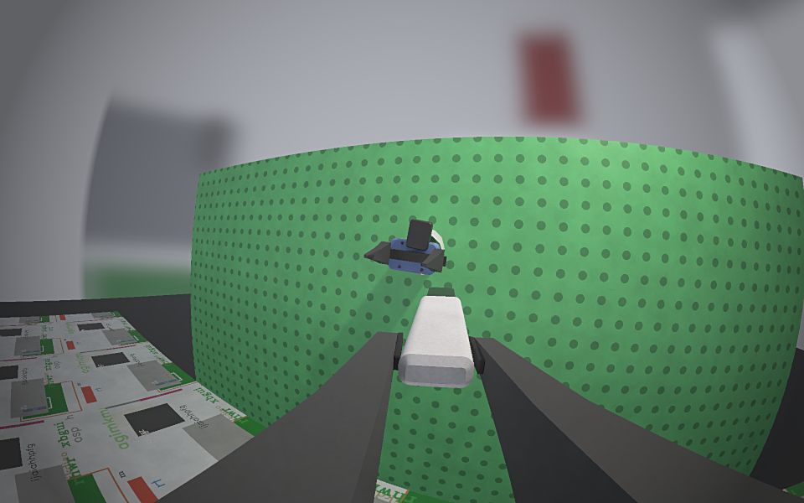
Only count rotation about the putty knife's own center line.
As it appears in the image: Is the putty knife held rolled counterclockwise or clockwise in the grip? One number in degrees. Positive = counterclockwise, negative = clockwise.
+2.2
